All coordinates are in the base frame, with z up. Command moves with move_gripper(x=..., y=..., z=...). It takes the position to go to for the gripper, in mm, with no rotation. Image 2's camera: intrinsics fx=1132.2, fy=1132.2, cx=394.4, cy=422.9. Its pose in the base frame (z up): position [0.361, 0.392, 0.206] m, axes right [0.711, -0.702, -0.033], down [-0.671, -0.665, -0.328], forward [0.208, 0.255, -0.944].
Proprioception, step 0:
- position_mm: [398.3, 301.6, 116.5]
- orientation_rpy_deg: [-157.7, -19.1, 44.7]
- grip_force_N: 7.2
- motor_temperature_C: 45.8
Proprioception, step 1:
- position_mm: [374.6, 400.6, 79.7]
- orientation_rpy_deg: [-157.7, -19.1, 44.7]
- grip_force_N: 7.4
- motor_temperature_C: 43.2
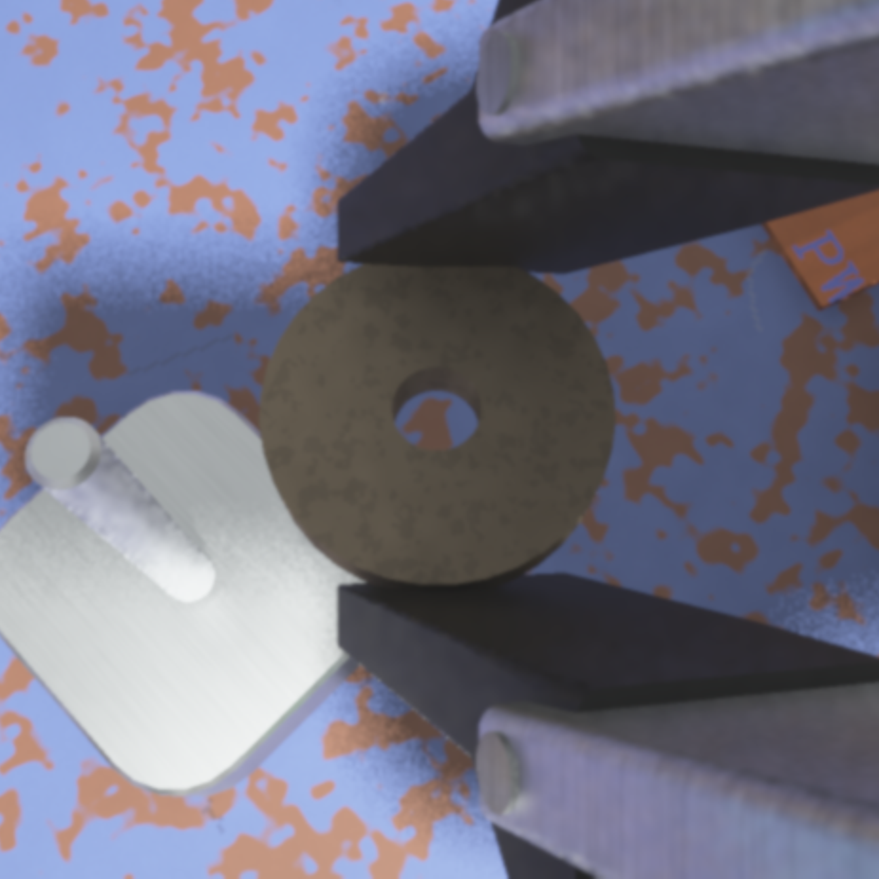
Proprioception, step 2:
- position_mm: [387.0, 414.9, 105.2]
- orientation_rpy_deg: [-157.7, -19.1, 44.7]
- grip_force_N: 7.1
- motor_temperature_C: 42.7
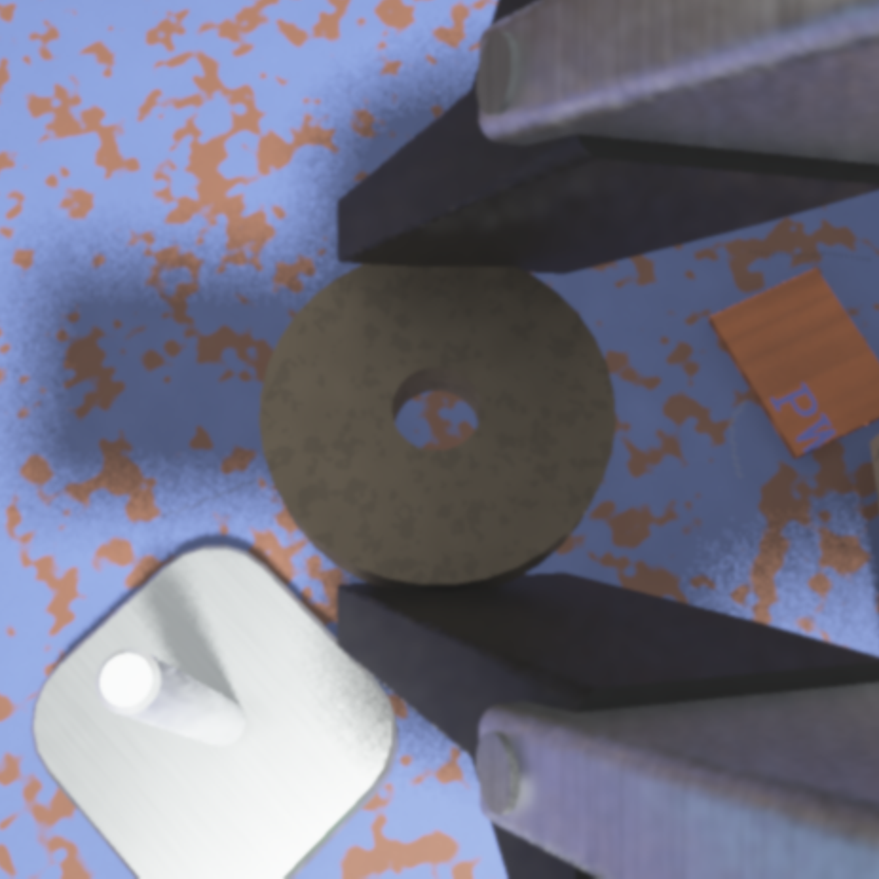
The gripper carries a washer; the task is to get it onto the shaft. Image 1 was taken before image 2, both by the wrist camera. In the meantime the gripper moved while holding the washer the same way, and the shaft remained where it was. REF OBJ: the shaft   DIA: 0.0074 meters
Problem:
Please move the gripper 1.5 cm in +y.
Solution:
move_gripper(x=387.0, y=429.9, z=105.2)
